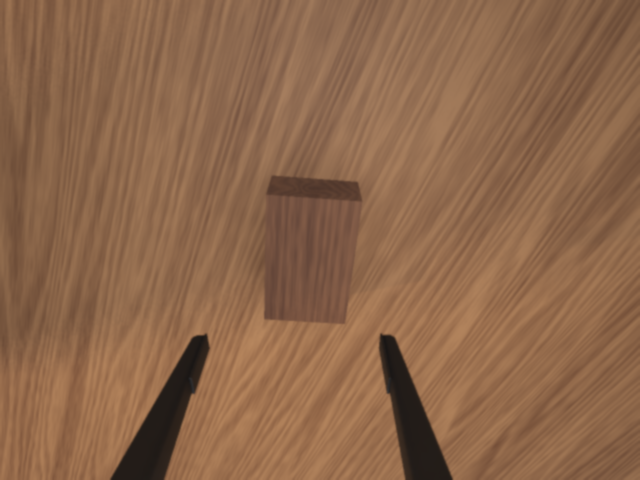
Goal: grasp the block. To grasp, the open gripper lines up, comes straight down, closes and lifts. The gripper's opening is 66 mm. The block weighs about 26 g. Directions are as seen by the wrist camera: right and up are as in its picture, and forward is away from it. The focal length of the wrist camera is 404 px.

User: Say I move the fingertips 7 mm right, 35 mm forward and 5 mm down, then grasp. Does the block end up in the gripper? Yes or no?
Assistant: No

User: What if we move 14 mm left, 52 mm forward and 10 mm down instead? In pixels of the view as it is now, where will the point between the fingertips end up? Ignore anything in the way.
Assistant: (273, 334)
